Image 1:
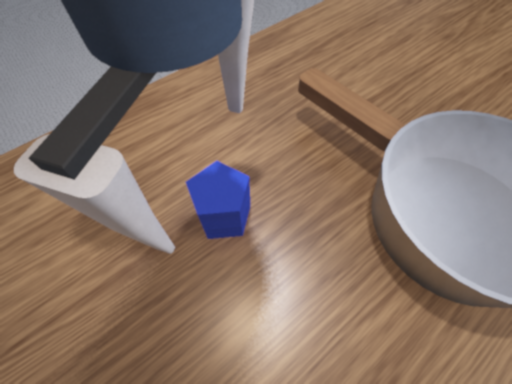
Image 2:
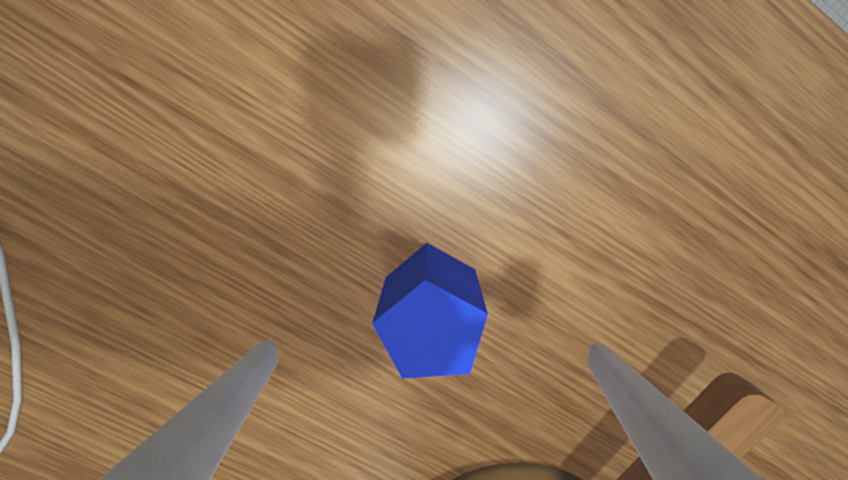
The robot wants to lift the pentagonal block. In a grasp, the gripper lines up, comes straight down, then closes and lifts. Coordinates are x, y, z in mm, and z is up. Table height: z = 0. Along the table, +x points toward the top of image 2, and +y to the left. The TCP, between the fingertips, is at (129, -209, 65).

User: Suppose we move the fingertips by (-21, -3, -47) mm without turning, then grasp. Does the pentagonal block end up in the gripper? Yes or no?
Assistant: Yes

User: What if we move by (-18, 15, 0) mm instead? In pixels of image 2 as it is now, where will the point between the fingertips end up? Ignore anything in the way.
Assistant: (388, 396)

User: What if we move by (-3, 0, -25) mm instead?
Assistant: (431, 322)

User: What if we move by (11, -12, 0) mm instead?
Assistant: (467, 324)

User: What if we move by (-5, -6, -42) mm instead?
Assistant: (445, 306)
